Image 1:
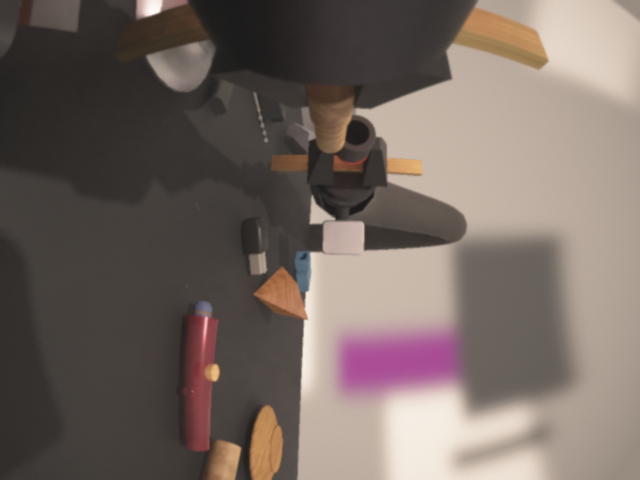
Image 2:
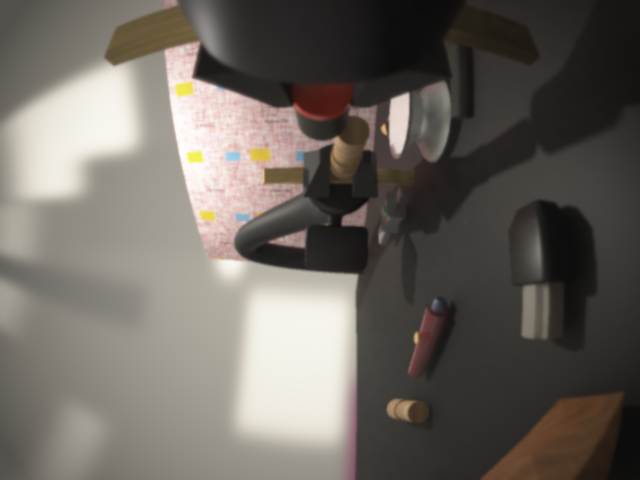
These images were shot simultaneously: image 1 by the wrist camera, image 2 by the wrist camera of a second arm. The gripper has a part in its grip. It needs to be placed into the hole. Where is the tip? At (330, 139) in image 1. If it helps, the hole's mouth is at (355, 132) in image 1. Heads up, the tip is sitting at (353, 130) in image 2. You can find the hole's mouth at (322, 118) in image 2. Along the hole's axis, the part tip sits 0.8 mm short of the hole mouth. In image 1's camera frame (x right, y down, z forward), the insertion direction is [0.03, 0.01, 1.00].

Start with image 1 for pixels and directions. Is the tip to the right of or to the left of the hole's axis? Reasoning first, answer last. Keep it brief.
Tip at (330, 139), hole at (355, 132)
Gap along the axis ≈ 0.8 mm
Pushed straight in, it lands at (330, 140)
Its miss has a component of 24.3 px to the left
Scale that way ≈ 1.94 px/mm
Offset = 24.3 / 1.94 = 12.5 mm
Final answer: left

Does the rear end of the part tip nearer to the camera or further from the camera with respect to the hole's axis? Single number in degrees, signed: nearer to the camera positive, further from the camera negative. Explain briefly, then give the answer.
If it were straight, the part would be seen about 21° from end-on
It's seen about 21° from end-on
Its rear end leans 21 - 21 = 0°
Final answer: 0

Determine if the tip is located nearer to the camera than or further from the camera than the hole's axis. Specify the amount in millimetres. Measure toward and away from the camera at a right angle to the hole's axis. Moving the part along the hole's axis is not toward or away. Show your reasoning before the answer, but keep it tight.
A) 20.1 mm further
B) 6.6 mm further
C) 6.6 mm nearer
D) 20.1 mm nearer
Image 1: tip at (330, 139), hole at (355, 132)
Image 2: tip at (353, 130), hole at (322, 118)
Let g be the gap along the axis, d the offset away from image 1's camera, and s the offset to the right in image 1
s ≈ -12.6 mm
In image 1 it looks -6.9 mm out along the axis: 0.4 g + 0.91 d + 0.1 s = -6.9
In image 2 it looks 4.8 mm out along the axis: 0.43 g - 0.89 d + 0.11 s = 4.8
Solving: g = 0.8 mm, d = -6.6 mm
Final answer: C
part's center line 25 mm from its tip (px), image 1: (330, 119)
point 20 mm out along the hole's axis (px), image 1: (359, 115)
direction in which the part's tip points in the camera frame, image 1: [0.03, 0.00, 1.00]
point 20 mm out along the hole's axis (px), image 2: (322, 135)
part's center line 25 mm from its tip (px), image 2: (348, 149)
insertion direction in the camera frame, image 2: [-0.01, -0.01, -1.00]
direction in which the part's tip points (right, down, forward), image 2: [-0.01, -0.02, -1.00]
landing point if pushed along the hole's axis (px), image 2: (353, 129)
